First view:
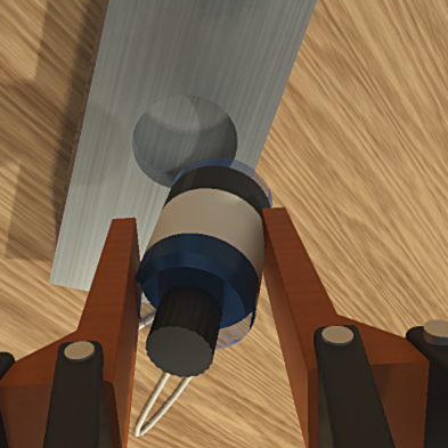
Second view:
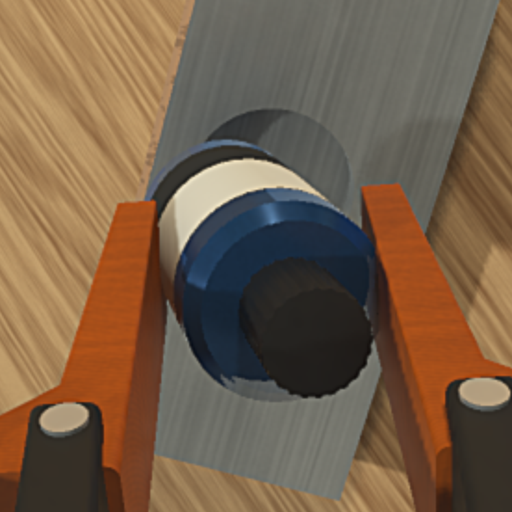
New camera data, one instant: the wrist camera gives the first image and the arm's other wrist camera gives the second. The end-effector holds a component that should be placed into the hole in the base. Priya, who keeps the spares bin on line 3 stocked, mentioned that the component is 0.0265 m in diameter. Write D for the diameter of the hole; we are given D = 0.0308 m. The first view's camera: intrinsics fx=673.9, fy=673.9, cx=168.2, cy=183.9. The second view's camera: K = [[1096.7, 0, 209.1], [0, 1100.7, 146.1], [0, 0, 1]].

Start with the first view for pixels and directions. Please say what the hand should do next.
Tilt the component's back end 12° right, pivoting on its leading end. Shift the component 8.8 mm left and 3.3 mm towards the camera. Then guide it straight in.
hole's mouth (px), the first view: [184, 144]
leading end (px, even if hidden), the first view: [222, 197]
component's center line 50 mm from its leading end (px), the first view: [184, 331]
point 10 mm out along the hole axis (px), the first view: [185, 160]
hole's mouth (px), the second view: [271, 190]
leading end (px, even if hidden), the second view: [219, 217]
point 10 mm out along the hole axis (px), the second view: [272, 204]
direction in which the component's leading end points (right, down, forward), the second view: [-0.19, -0.19, 0.96]
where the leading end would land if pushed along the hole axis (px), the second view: [222, 177]
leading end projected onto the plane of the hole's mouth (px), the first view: [215, 151]
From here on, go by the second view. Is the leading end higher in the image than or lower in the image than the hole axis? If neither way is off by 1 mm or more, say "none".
higher
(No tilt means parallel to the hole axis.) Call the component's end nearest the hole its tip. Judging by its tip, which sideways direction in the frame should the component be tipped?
Right
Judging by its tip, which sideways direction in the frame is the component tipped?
Left
